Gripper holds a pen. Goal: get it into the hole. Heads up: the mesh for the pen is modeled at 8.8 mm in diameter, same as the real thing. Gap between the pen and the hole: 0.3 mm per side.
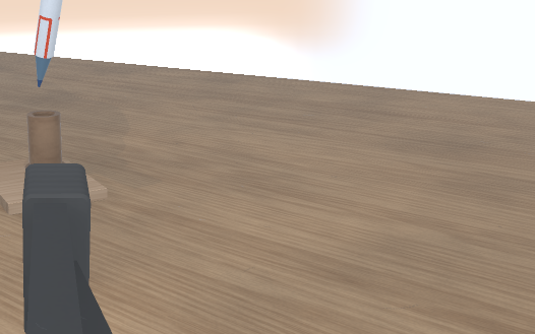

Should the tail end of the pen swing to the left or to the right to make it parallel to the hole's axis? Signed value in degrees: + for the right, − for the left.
-9.8

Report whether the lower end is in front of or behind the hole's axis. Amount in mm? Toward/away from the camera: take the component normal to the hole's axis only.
1 mm in front

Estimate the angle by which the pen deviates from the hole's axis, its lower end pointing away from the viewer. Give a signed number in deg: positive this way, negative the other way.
+18.6

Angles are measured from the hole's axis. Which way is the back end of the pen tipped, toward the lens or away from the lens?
Toward the lens
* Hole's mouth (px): (43, 113)
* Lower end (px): (38, 86)
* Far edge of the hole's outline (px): (43, 111)
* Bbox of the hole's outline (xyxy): [33, 111, 54, 116]
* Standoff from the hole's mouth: 12 mm
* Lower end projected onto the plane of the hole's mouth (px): (40, 114)
